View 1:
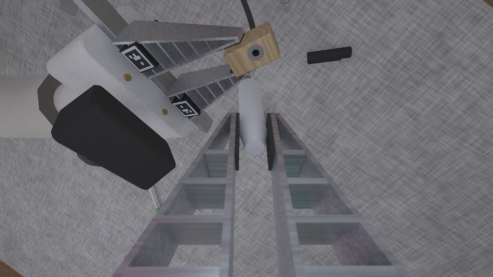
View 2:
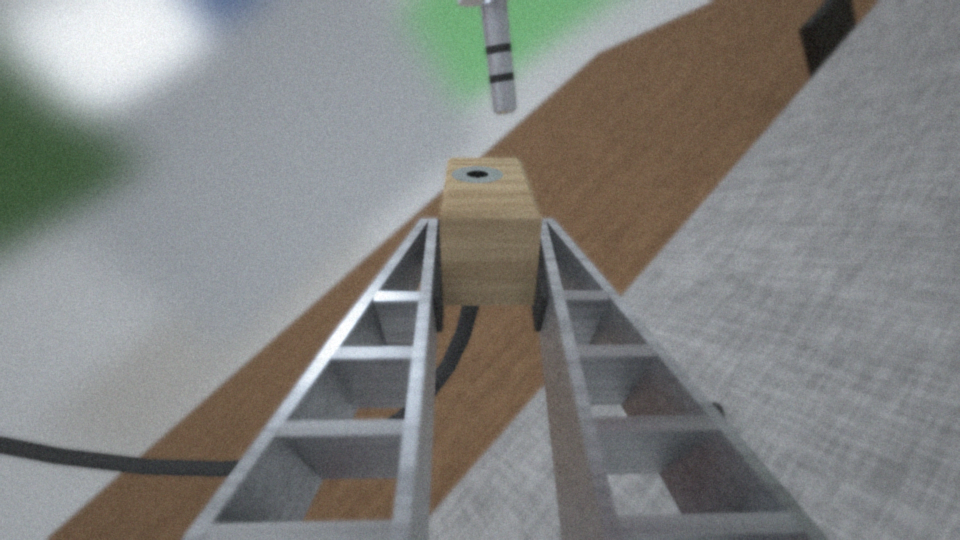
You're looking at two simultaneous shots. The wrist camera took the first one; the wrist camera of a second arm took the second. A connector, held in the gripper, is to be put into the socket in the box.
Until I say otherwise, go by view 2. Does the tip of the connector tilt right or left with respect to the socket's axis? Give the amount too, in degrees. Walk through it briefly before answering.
Tip at (505, 113)
10 mm back along its center line: (496, 34)
If it were straight, that would be at (508, 32)
The difference has a component of 11.8 px left
At about 7.57 px/mm, that's 11.8 / 7.57 = 1.6 mm
Its back end leans asin(1.6 / 10) = 9° that way, so its tip points right
Answer: right, 9 degrees

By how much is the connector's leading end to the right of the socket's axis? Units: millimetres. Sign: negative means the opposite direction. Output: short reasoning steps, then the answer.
Tip at (505, 113), socket at (477, 174)
Gap along the axis ≈ 11.3 mm
Pushed straight in, it lands at (502, 188)
Its miss has a component of 25.1 px right
Scale that way ≈ 6.03 px/mm
Offset = 25.1 / 6.03 = 4.2 mm
Answer: 4.2

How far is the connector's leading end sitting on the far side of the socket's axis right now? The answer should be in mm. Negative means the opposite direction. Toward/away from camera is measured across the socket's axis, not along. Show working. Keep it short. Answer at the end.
View 2: tip at (505, 113), socket at (477, 174)
View 1: tip at (247, 76), socket at (255, 52)
Let g be the gap along the axis, d the offset away from view 2's camera, and s the offset to the right in view 2
s ≈ 4.2 mm
In view 2 it looks 8.6 mm out along the axis: 0.95 g + 0.32 d - 0.01 s = 8.6
In view 1 it looks -5.1 mm across the axis (right is positive): 0.95 d + 0.31 s = -5.1
Solving: g = 11.4 mm, d = -6.7 mm
Answer: -6.7
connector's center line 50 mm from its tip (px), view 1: (253, 137)
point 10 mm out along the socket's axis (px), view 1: (256, 62)
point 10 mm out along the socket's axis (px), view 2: (477, 113)
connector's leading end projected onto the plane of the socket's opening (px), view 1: (247, 64)

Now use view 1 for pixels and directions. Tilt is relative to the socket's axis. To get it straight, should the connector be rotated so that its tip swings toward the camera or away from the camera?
Toward the camera

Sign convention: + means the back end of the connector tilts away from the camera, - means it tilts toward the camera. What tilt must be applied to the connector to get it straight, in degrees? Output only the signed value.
+10
